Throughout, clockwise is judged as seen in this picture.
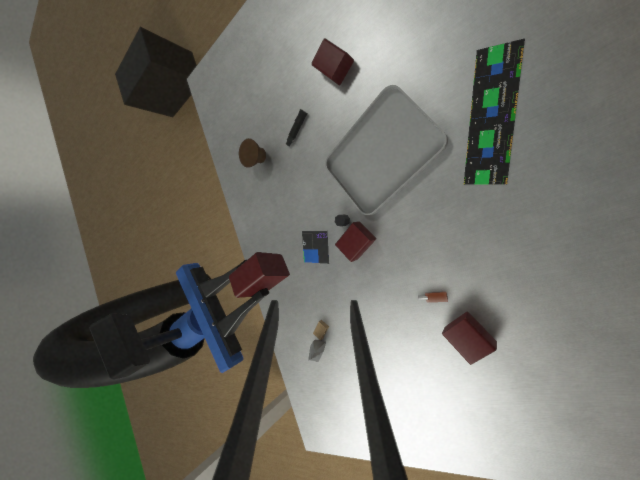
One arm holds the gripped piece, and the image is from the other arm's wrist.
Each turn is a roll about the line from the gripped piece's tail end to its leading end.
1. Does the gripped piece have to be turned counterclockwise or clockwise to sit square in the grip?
Counterclockwise
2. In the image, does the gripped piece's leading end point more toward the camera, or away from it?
Toward
